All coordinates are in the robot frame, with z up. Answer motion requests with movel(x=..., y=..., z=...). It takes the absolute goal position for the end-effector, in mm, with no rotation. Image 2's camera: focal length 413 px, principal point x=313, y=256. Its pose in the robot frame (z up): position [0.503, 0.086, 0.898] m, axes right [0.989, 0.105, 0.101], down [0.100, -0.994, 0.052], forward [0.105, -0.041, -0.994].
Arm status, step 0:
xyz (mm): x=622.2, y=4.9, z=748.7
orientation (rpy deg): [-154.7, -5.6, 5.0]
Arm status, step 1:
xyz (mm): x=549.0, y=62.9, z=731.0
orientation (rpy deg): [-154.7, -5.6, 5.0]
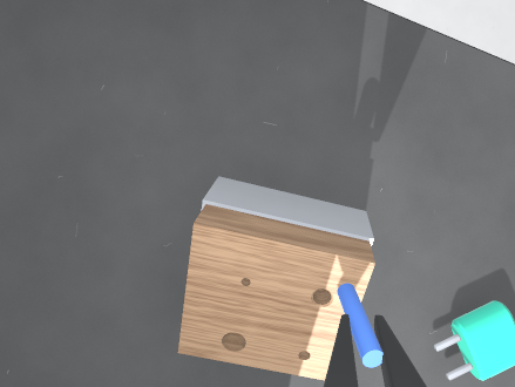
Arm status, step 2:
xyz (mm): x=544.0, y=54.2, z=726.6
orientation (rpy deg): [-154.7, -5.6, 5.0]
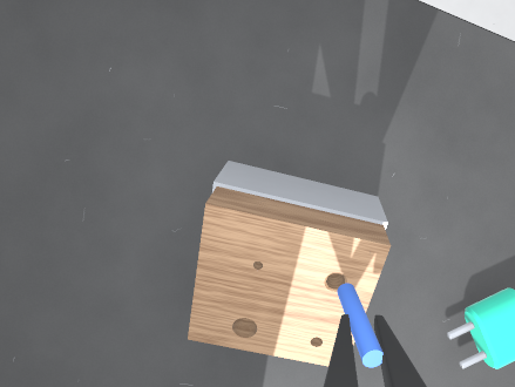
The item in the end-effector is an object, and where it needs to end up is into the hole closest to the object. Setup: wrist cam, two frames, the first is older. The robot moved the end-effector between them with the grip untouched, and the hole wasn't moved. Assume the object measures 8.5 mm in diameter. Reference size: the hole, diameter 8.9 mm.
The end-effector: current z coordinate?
726.6
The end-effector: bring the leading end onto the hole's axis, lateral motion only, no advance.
movel(x=538.7, y=56.9, z=727.6)
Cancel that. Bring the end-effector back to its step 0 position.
movel(x=622.2, y=4.9, z=748.7)
